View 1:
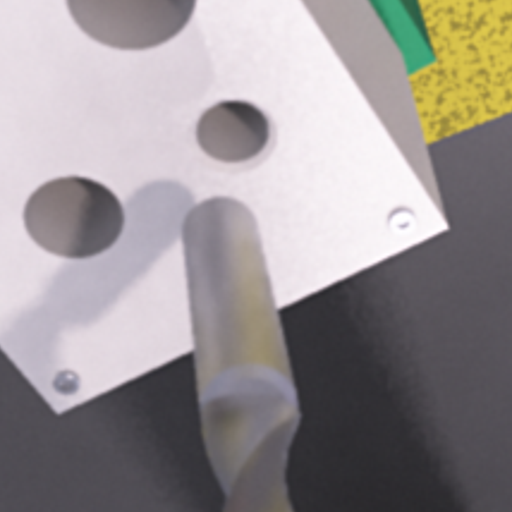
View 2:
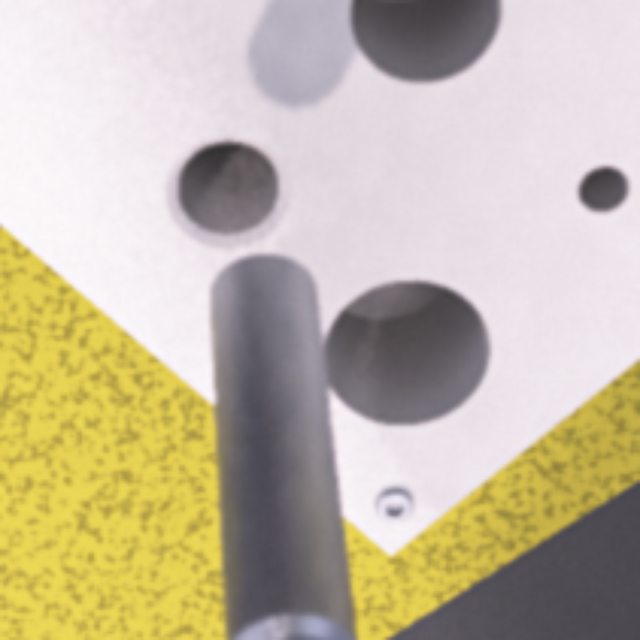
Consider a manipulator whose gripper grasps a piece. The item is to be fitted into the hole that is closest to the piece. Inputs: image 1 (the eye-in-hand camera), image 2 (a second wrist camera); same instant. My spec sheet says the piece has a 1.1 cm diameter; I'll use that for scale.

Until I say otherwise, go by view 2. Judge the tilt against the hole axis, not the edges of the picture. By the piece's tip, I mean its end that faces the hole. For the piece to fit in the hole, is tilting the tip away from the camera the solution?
Yes

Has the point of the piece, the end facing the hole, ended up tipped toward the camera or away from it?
Toward the camera

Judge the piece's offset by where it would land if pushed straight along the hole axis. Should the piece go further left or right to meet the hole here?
left
